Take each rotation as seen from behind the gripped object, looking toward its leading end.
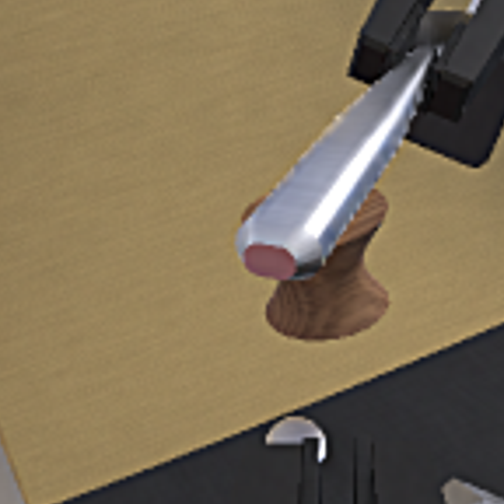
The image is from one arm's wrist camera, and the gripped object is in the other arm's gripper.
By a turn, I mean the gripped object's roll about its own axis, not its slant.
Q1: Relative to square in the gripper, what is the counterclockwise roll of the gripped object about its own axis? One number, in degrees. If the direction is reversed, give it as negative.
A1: -18
